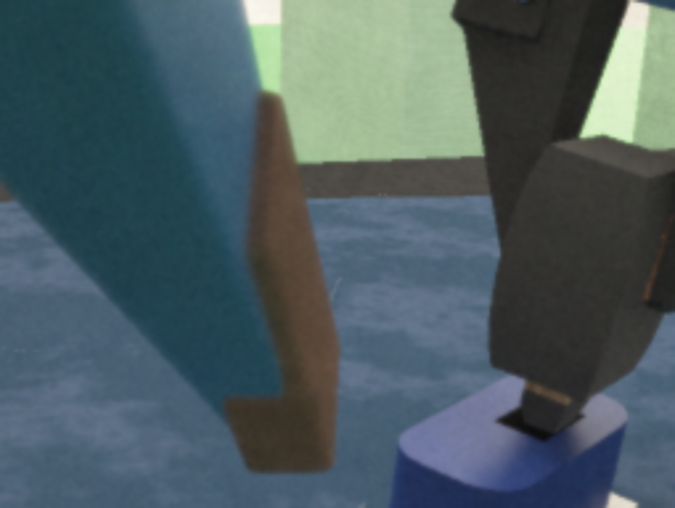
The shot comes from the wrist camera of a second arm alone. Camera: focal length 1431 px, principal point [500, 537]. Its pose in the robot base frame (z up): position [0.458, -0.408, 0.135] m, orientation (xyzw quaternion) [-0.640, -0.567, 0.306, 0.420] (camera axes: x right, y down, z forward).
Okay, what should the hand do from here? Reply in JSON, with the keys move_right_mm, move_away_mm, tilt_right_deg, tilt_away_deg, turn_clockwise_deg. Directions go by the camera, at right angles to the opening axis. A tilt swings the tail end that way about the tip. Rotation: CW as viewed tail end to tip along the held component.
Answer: {"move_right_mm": -1.8, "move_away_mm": 2.4, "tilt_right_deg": -4, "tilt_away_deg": -5, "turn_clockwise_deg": 6}
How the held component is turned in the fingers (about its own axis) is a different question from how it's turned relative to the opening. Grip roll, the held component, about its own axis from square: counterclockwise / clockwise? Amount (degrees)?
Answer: Clockwise, 2°
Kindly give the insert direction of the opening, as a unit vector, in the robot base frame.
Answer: [-0.06, -0.07, -1.00]
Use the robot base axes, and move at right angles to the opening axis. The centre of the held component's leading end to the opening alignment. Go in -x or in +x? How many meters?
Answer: -x, 0.0028 m
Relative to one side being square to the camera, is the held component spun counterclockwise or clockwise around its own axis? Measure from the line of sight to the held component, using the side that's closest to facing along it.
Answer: Clockwise
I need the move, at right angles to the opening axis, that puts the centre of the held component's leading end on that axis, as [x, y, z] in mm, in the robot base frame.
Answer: [-2.8, -1.0, 0.2]
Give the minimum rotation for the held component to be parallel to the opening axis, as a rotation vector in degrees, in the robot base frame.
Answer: [5, 3, -1]
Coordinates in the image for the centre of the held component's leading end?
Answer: [549, 421]
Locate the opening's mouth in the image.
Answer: [540, 418]
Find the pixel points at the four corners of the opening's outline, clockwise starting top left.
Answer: [495, 421], [538, 397], [584, 415], [543, 441]
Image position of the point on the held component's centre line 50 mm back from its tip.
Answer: [620, 169]
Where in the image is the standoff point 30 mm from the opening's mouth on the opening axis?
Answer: [569, 274]
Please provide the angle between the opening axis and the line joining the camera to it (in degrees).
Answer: 65°
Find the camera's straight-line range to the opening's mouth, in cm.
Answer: 28.2 cm
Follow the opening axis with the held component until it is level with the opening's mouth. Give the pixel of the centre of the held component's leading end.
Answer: [548, 425]
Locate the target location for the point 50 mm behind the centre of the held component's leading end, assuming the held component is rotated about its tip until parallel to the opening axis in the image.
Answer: [599, 170]
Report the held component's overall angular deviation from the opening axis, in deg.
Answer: 6°
